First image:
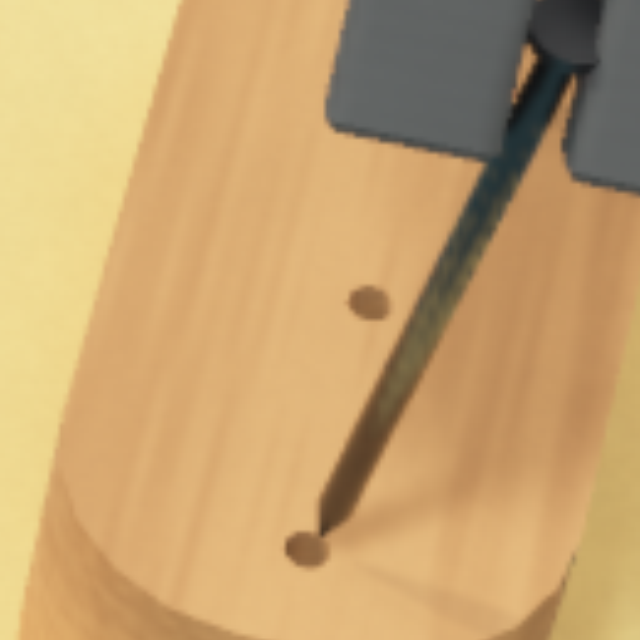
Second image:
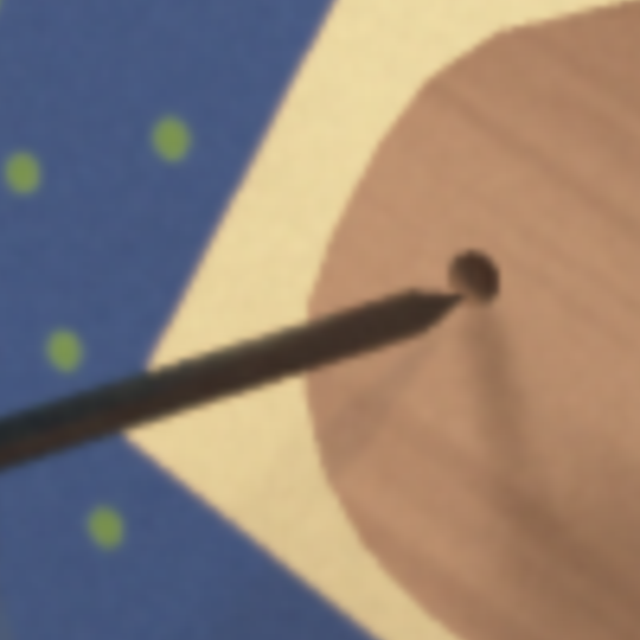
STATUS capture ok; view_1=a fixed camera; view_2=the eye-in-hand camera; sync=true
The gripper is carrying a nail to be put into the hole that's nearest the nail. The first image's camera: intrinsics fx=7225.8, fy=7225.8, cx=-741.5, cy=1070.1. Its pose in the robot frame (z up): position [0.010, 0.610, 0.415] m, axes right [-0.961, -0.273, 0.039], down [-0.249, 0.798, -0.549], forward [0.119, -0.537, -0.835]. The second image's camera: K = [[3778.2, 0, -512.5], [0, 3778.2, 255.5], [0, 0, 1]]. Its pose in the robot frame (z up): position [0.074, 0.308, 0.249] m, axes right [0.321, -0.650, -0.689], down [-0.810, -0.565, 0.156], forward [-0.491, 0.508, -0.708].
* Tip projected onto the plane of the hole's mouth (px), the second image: (474, 293)
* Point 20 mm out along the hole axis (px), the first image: (369, 314)
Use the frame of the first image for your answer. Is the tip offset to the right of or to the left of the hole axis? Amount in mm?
1 mm right
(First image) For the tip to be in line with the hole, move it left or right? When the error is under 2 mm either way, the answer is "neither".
neither
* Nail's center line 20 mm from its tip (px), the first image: (419, 338)
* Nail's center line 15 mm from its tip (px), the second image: (224, 373)
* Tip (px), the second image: (460, 298)
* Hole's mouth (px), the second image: (473, 279)
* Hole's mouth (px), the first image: (307, 549)
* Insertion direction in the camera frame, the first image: [-0.04, 0.55, 0.83]
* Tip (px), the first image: (321, 535)
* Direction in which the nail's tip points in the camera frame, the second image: [0.78, -0.19, 0.60]
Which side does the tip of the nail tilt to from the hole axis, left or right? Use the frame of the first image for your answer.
Left
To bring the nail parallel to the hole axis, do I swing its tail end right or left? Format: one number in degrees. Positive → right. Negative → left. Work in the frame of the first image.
-7
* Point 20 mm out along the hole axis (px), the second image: (212, 362)
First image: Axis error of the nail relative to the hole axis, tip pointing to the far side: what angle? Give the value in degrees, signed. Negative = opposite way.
5
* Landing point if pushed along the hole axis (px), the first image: (317, 547)
